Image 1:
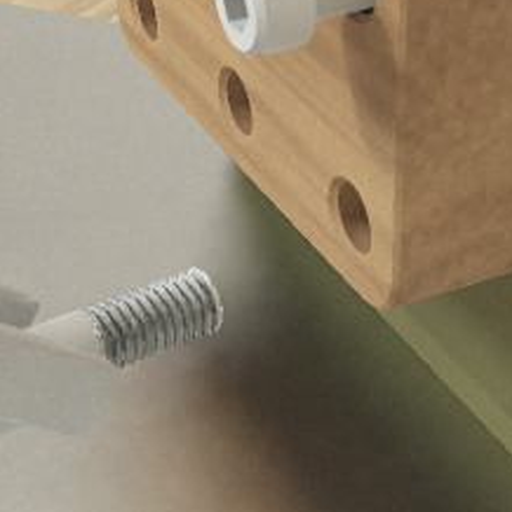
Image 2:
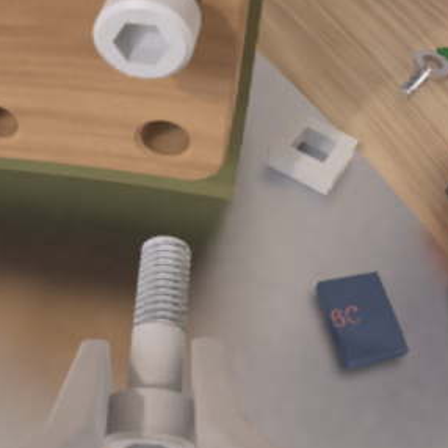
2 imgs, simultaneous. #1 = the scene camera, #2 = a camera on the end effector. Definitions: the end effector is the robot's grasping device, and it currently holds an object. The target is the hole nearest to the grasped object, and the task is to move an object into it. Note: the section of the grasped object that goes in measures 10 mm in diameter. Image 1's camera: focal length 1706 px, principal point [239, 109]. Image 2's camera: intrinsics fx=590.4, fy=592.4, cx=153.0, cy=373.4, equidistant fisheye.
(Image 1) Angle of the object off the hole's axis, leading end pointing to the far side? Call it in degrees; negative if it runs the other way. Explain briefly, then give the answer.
If it were straight, the object would be seen about 71° from end-on
It's seen about 66° from end-on
Its tail end leans 71 - 66 = 5° to the near side, so its leading end points to the far side
Final answer: 5

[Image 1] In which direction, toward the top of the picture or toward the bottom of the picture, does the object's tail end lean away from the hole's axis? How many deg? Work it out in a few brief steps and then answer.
Leading end at [205, 299]
20 mm back along its center line: [82, 345]
If it were straight, that would be at [75, 337]
The difference has a component of 9.6 px toward the bottom of the picture
At about 7.21 px/mm, that's 9.6 / 7.21 = 1.3 mm
Its tail end leans asin(1.3 / 20) = 4° that way, so its leading end points toward the top of the picture
Final answer: Down, 4°

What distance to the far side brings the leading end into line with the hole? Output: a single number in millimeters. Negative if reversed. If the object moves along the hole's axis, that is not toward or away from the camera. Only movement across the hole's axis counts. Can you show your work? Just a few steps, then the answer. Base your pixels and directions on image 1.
Image 1: leading end at [205, 299], hole at [349, 219]
Image 2: leading end at [166, 249], hole at [164, 142]
Let g be the gap along the axis, d the offset away from image 1's camera, and s the offset downward in image 1
s ≈ 5.4 mm
In image 1 it looks 23.0 mm out along the axis: 0.91 g + 0.41 d = 23.0
In image 2 it looks 6.0 mm across the axis (right is positive): -0.68 d + 0.74 s = 6.0
Solving: g = 26.6 mm, d = -2.9 mm
Final answer: 2.9
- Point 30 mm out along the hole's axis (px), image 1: [167, 271]
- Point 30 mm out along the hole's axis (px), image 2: [134, 252]
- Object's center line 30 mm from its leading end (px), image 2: [153, 391]
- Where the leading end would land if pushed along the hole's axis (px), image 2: [188, 153]
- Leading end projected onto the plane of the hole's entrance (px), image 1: [367, 252]

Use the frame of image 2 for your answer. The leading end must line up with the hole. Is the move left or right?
Left

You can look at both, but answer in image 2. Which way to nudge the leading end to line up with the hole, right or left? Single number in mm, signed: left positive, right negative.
5.9

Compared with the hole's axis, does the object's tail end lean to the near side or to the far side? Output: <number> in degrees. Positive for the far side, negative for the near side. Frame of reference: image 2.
-1

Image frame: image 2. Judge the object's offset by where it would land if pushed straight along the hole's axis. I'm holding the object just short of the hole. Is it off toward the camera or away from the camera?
It's off away from the camera.

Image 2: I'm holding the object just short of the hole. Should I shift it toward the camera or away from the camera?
I should shift it toward the camera.
